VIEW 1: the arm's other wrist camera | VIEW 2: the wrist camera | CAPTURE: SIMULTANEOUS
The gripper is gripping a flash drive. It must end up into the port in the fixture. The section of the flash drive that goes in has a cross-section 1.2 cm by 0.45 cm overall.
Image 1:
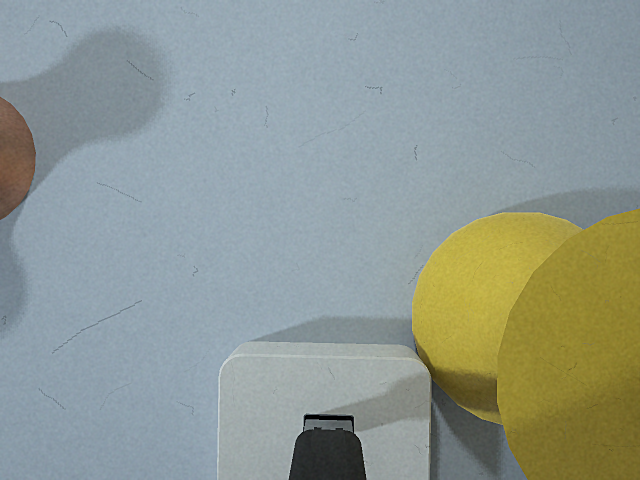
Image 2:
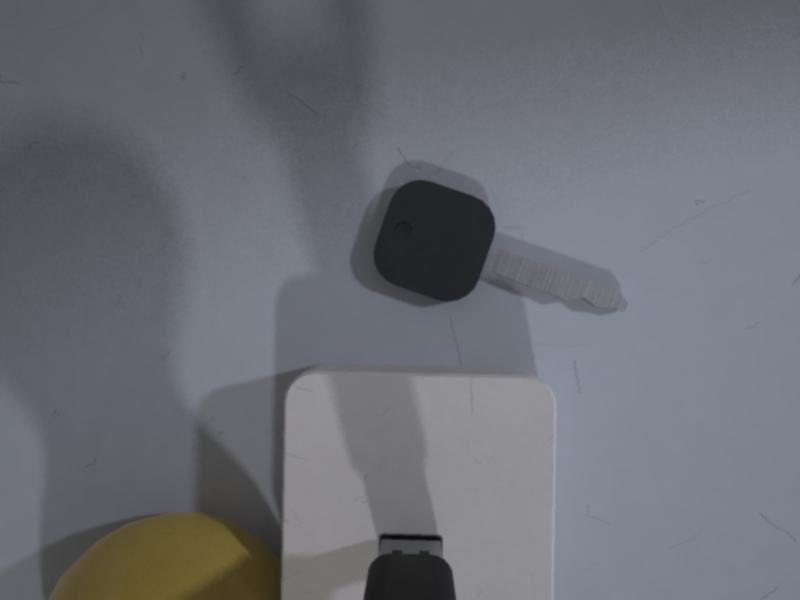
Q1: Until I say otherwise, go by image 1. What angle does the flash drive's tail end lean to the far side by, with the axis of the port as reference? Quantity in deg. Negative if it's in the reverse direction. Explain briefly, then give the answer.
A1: Tip at [328, 428]
20 mm back along its center line: [327, 469]
If it were straight, that would be at [327, 469]
The difference has a component of 0.0 px to the far side
At about 4.69 px/mm, that's 0.0 / 4.69 = 0.0 mm
Its tail end leans asin(0.0 / 20) = 0° that way
Final answer: 0

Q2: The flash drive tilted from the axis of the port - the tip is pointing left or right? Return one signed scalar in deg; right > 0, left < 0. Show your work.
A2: Tip at [328, 428]
20 mm back along its center line: [327, 469]
If it were straight, that would be at [327, 469]
The difference has a component of 0.0 px left
At about 4.68 px/mm, that's 0.0 / 4.68 = 0.0 mm
Its tail end leans asin(0.0 / 20) = 0° that way
Final answer: 0
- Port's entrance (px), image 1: [328, 425]
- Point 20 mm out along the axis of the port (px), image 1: [328, 465]
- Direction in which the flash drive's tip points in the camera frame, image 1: [0.03, 0.00, 1.00]
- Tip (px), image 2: [410, 550]
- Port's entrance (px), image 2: [410, 548]
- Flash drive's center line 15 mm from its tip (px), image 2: [410, 589]
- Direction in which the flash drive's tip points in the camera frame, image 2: [0.03, 0.00, 1.00]
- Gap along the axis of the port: 1.5 mm
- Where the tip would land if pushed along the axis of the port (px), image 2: [410, 547]
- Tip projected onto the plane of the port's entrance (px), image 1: [328, 425]

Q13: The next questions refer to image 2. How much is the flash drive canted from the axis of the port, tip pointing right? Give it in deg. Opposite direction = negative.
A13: 0
